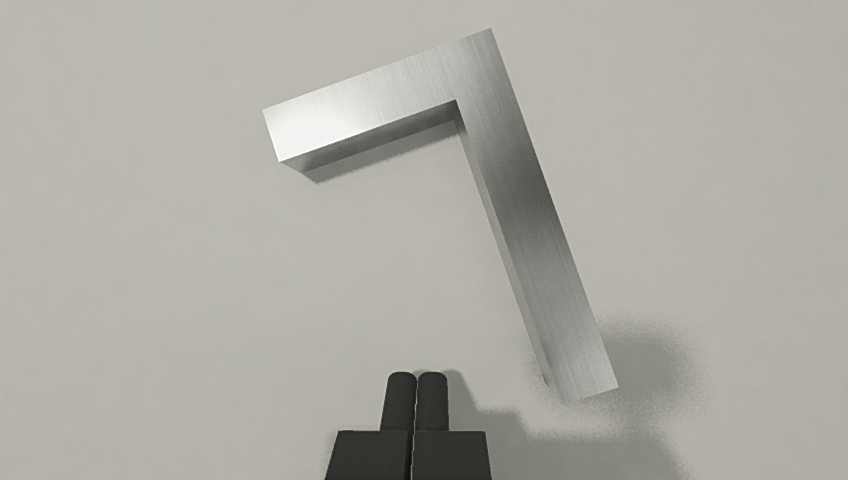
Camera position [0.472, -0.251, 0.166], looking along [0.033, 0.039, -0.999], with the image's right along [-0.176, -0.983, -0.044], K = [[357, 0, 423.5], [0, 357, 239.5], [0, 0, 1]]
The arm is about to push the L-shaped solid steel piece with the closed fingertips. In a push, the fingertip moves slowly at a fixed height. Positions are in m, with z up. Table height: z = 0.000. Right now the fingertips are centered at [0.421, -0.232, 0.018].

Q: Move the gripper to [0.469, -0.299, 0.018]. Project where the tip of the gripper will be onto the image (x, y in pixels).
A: [557, 234]

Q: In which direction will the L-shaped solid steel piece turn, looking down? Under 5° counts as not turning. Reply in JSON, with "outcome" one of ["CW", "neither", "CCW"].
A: {"outcome": "CCW"}
